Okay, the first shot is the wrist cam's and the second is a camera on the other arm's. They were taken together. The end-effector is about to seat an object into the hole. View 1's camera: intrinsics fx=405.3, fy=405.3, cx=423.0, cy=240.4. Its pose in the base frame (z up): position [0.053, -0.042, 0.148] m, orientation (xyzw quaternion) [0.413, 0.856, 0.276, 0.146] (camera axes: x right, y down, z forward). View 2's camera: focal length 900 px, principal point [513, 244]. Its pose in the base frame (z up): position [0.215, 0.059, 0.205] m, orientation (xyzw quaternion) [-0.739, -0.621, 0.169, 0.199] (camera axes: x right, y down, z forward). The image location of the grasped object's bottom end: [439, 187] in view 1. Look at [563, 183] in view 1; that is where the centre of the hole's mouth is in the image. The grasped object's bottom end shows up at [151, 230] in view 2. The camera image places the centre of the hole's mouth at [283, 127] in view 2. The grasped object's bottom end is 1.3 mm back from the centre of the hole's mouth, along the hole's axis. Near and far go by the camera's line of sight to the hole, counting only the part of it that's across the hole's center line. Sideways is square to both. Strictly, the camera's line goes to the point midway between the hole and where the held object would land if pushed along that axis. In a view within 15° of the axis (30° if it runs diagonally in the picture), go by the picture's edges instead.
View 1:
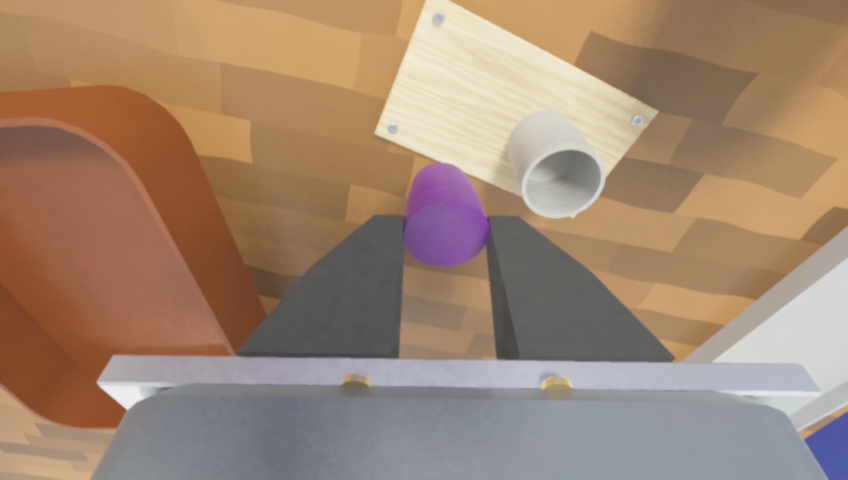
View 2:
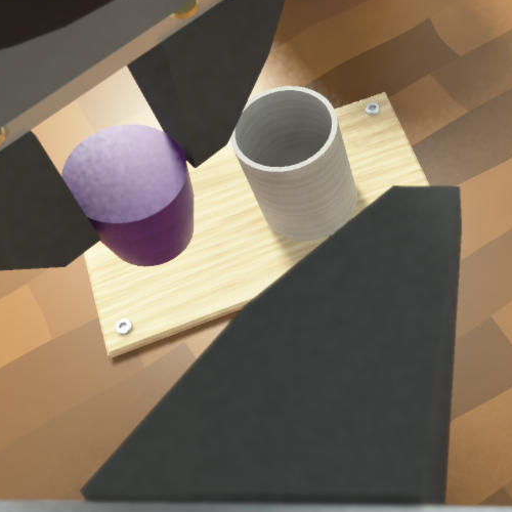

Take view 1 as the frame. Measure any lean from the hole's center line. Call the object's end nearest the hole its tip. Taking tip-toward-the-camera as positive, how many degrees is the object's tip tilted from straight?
7 degrees

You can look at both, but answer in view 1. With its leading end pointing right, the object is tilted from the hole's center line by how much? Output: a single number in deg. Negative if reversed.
-2

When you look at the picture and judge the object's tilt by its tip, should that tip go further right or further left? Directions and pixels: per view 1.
The tip should go further right.
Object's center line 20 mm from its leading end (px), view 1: [445, 228]
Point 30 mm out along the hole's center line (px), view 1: [593, 240]
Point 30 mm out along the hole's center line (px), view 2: [251, 39]
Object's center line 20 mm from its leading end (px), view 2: [128, 180]
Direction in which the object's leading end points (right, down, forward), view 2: [-0.12, 0.49, 0.87]
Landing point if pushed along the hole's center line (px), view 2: [153, 233]
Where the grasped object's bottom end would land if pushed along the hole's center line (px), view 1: [439, 185]
